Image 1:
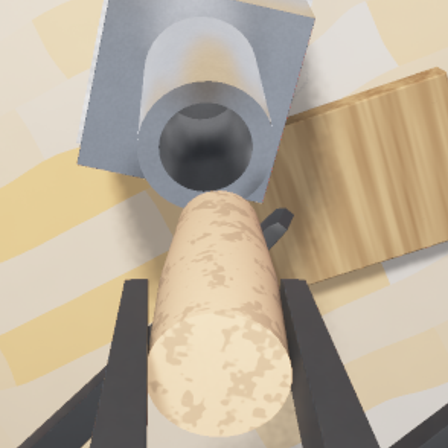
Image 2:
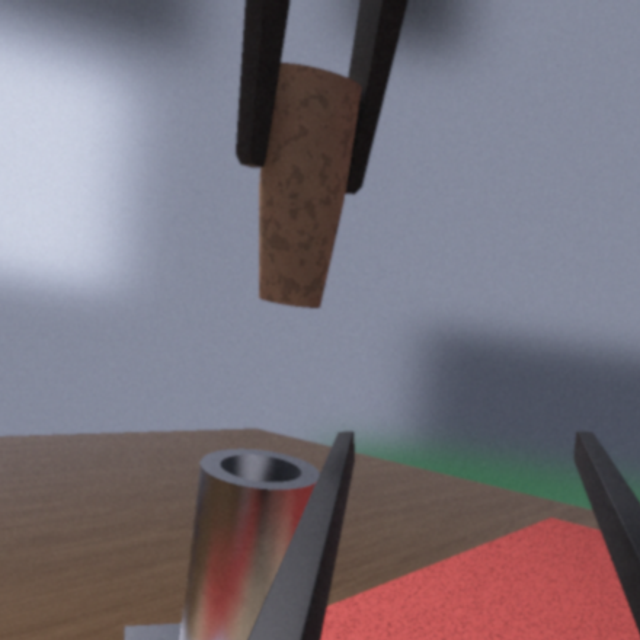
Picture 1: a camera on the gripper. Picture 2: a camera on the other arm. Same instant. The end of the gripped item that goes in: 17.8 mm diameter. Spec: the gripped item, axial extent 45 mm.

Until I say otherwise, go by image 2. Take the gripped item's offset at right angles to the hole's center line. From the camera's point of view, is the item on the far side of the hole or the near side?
The far side
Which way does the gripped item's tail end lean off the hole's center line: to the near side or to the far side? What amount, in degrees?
near side, 1°
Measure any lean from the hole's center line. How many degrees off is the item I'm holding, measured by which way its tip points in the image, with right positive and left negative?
2°
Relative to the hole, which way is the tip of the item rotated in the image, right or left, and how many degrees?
Right, 2 degrees
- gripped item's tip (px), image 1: (218, 228)
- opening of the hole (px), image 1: (205, 148)
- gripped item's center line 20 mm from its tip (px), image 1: (218, 284)
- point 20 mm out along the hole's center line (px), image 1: (208, 186)
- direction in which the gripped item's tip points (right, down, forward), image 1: [0.05, -0.47, 0.88]
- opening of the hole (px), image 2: (261, 467)
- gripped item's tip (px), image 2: (289, 302)
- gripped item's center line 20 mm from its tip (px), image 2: (300, 208)
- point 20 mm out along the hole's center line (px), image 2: (273, 385)
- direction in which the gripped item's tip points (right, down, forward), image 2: [-0.17, 0.95, 0.27]
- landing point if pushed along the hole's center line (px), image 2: (266, 467)
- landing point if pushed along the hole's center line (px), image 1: (211, 147)
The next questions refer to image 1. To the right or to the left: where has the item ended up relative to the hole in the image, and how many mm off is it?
To the right, 1.2 mm
